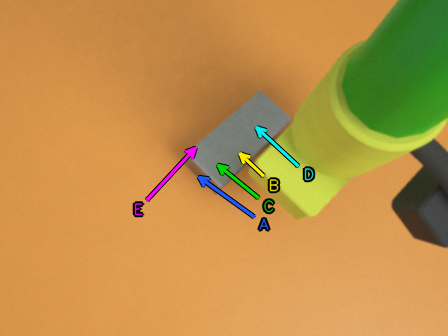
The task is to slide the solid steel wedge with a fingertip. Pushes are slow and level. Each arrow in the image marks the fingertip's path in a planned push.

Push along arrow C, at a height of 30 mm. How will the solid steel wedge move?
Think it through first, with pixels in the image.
The push goes from (257, 197) to (218, 165).
In the image, it goes mostly left.
The center of mass is at (229, 149). Projected to the push's height, it's at (231, 144).
The push's line passes below the center of mass.
Pushing left, below the center of mass, turns it clockwise.
Answer: It slides, and turns clockwise by about 15° (seen from above).
